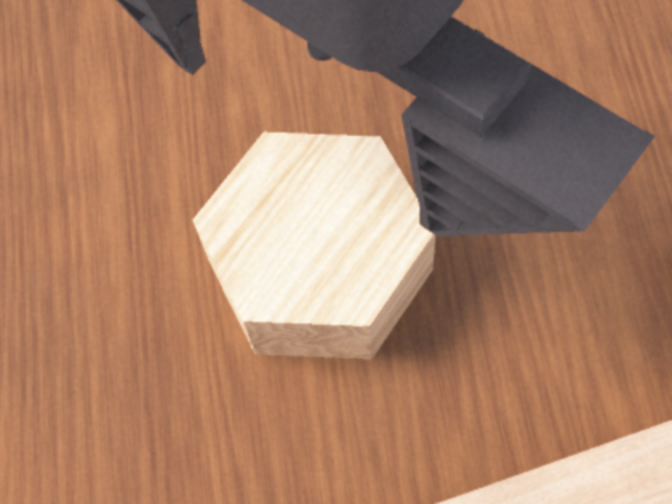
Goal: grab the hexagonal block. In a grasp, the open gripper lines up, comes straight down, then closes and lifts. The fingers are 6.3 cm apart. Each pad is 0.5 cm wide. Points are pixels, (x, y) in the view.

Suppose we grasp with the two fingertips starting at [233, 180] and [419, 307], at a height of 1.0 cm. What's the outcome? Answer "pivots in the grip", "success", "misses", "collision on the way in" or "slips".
success
